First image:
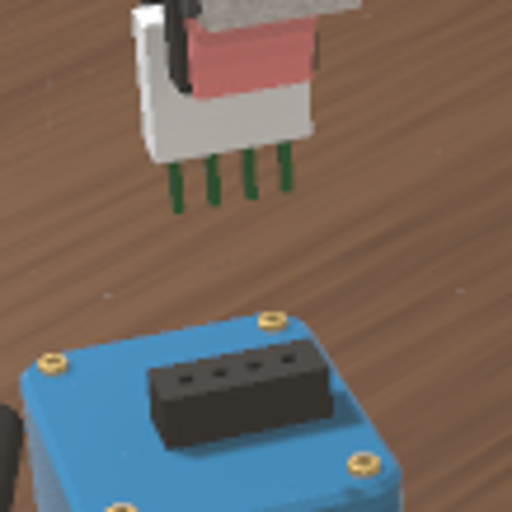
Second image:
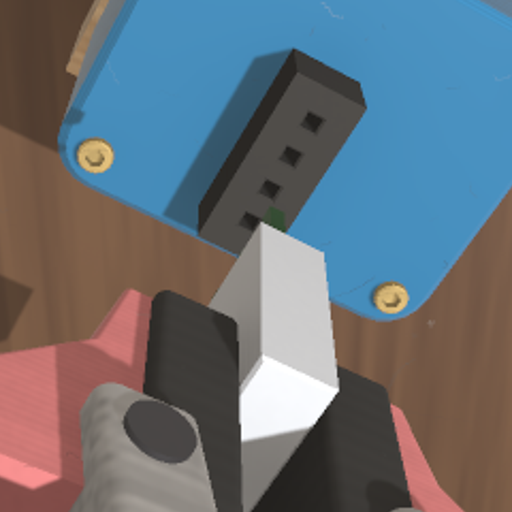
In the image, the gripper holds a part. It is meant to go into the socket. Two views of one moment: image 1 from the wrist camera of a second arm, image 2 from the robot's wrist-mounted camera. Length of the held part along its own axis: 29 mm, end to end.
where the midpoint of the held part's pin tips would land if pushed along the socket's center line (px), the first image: (247, 391)
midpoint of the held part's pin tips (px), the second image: (234, 277)
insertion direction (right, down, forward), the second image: [-0.01, -0.47, 0.88]
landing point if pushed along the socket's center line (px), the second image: (232, 147)
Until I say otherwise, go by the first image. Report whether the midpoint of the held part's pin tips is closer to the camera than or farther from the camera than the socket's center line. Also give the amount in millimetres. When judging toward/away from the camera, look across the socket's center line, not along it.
closer, 6.7 mm
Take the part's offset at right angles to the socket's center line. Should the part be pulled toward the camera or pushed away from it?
pushed
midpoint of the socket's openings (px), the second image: (279, 174)
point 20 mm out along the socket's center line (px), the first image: (228, 245)
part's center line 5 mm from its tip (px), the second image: (233, 305)
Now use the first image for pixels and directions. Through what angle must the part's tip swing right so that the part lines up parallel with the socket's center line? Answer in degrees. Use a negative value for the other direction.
0
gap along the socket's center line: 30.0 mm
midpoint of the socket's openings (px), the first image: (238, 368)
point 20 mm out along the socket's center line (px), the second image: (287, 257)
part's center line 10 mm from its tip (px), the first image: (228, 134)
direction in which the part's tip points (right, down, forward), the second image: [0.02, -0.45, 0.89]
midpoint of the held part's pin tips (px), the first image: (232, 201)
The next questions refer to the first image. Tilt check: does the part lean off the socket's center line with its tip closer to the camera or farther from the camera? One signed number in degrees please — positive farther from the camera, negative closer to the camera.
2
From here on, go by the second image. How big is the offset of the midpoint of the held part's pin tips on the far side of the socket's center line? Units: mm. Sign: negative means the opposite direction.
-4.0
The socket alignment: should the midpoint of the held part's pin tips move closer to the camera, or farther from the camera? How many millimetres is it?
farther, 4.0 mm
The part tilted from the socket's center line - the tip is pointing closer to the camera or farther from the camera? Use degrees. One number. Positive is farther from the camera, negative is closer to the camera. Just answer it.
1
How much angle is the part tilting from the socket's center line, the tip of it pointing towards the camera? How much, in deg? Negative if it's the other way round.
-1
